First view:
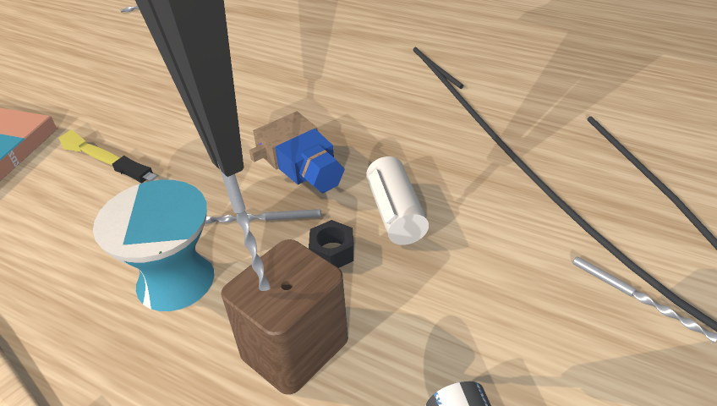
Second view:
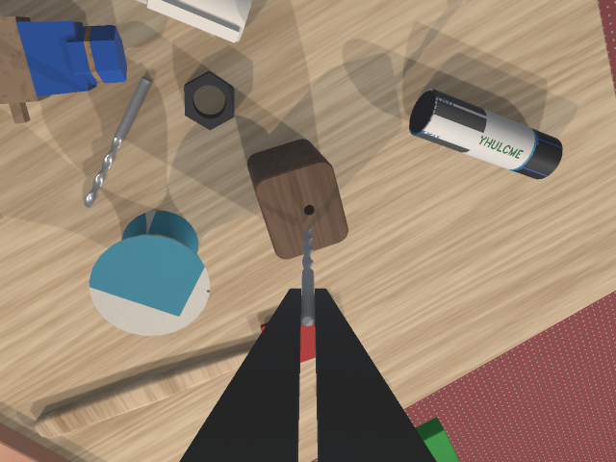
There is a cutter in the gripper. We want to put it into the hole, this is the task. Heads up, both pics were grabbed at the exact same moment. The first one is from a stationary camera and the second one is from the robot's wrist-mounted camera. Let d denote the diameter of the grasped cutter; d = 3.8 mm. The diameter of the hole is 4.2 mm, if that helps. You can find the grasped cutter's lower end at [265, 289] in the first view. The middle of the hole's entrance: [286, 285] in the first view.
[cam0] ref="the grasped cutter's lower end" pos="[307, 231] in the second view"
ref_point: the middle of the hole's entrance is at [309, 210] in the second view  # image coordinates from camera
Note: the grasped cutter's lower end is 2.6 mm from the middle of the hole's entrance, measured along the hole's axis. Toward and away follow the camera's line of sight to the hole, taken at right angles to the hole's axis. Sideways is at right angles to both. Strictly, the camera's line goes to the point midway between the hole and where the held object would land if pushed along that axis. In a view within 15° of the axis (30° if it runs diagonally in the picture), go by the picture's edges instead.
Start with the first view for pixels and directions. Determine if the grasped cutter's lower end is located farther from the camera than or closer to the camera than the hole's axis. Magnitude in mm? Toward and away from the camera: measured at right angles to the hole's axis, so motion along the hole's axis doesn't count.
Closer, 2 mm

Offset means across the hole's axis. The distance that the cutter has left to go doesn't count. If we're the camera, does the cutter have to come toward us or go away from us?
away from us

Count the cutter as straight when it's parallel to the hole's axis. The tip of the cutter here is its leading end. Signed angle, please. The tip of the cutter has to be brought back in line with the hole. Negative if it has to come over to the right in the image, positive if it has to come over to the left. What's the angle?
4°

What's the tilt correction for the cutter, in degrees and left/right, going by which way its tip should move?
4° left

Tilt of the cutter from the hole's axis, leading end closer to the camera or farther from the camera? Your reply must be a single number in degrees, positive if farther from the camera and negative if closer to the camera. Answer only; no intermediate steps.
-11

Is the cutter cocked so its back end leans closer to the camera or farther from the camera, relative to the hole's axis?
Farther
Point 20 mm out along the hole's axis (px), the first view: [279, 246]
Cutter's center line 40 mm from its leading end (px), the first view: [233, 192]
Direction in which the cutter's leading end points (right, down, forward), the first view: [0.15, 0.82, 0.55]
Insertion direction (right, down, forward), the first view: [0.04, 0.73, 0.68]
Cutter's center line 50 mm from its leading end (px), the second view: [307, 301]
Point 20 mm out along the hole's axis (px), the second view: [320, 230]
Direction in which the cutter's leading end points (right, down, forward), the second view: [0.00, -0.40, 0.92]
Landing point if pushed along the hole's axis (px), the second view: [306, 228]
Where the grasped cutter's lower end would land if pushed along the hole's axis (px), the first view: [266, 293]
